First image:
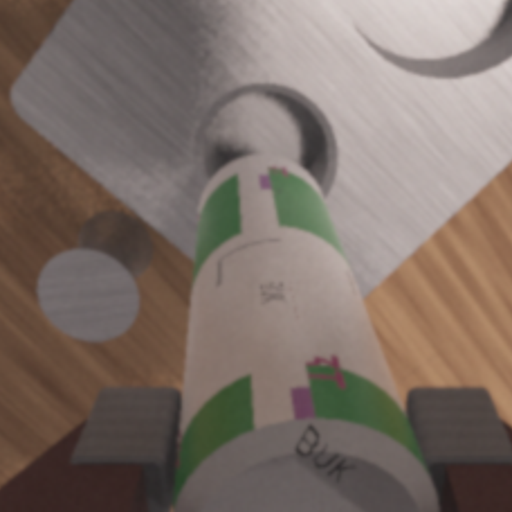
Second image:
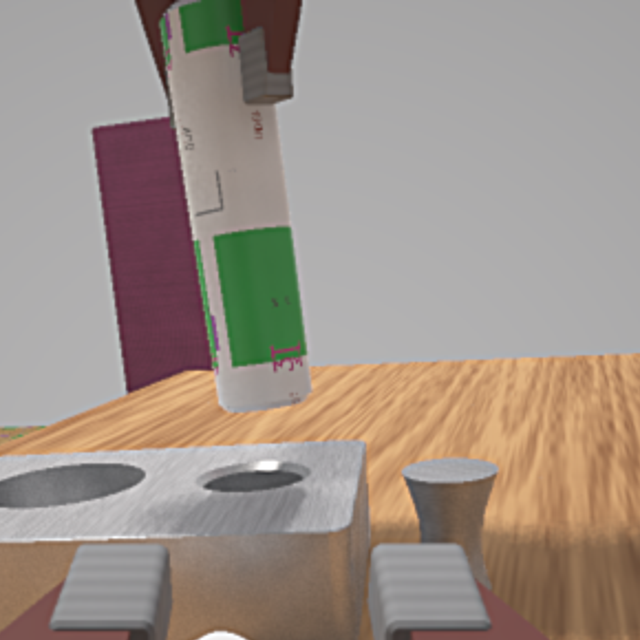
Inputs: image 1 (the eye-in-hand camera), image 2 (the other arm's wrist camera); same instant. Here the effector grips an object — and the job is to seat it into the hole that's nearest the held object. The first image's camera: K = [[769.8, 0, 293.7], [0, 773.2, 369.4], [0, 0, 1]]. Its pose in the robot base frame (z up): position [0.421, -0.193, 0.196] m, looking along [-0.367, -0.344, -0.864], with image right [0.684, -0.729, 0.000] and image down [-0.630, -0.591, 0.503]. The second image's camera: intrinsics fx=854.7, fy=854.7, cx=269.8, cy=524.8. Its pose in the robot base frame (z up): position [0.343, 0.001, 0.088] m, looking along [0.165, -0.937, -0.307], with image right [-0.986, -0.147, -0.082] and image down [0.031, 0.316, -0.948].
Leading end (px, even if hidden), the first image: [262, 215]
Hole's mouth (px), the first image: [265, 159]
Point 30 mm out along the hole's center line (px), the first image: [260, 203]
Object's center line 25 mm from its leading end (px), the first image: [268, 261]
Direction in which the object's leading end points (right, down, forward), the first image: [-0.08, -0.49, 0.87]
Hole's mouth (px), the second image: [252, 475]
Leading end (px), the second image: [266, 405]
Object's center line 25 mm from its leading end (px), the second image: [253, 309]
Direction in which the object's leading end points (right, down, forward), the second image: [0.14, 0.96, 0.25]
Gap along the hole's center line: 18 mm
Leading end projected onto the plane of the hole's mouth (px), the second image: [272, 471]
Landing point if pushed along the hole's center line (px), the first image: [265, 187]
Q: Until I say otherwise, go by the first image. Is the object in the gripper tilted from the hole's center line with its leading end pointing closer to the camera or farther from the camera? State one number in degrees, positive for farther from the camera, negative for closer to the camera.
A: 1
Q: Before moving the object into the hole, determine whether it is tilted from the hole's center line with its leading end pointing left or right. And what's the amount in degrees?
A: 4 deg left
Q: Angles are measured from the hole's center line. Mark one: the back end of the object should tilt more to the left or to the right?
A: left
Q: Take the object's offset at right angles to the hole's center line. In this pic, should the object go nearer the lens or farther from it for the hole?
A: Nearer
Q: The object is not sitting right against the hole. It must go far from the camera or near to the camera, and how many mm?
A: Near to the camera, by 6 mm.
